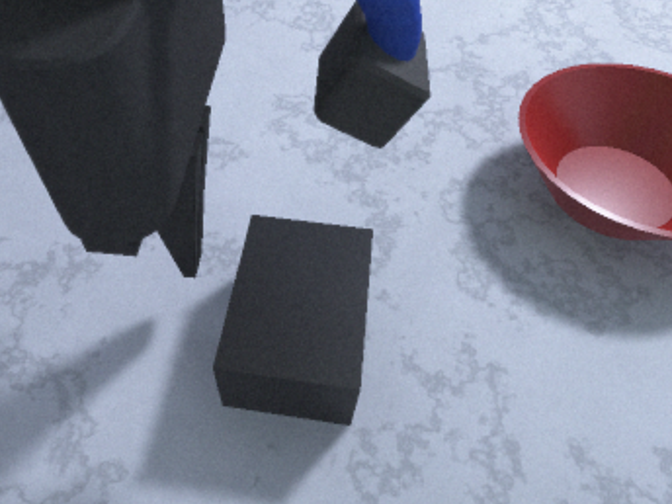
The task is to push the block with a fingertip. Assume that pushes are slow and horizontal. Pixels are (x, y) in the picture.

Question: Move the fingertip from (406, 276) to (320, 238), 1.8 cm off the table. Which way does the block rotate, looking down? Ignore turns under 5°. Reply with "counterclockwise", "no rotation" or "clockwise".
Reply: counterclockwise
